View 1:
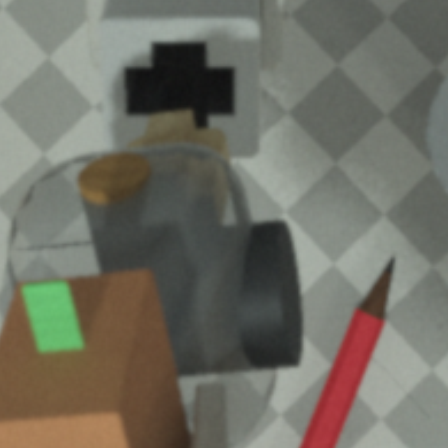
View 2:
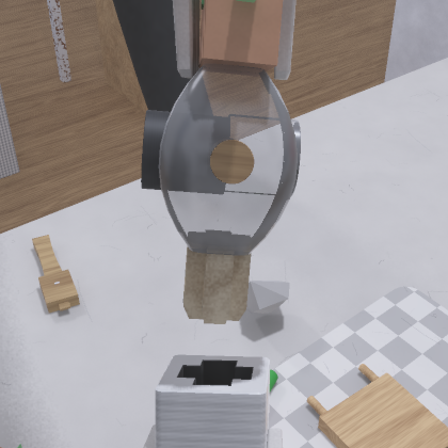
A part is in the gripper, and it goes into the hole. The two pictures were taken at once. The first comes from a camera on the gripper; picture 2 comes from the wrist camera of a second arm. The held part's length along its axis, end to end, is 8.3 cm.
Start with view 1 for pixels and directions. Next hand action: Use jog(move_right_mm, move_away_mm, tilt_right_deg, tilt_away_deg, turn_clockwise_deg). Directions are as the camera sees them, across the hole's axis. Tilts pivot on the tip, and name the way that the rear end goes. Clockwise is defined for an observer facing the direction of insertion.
jog(-1.3, -2.0, 4, -1, 9)

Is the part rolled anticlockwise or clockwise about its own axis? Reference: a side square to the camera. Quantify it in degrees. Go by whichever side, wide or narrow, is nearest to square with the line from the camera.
anticlockwise, 22 degrees

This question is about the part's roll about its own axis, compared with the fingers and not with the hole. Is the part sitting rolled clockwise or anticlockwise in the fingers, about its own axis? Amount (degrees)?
anticlockwise, 9 degrees

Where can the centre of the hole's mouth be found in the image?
(180, 91)

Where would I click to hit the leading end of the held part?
(182, 146)

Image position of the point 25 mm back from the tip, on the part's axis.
(160, 241)

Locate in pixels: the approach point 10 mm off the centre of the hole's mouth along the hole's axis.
(176, 123)

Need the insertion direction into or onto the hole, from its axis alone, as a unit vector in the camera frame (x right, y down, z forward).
[0.02, -0.39, 0.92]

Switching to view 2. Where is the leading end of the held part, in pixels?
(213, 317)

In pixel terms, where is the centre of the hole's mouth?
(216, 372)

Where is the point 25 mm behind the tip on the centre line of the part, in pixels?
(221, 215)

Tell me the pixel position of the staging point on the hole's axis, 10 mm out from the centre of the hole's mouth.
(216, 332)

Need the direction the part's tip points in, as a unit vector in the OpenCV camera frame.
[-0.09, 0.99, 0.12]

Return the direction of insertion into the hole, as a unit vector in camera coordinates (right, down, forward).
[-0.02, 0.99, 0.12]

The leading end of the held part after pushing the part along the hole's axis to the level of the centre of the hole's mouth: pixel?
(213, 369)

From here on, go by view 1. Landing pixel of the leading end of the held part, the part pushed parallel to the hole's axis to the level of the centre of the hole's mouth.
(186, 103)
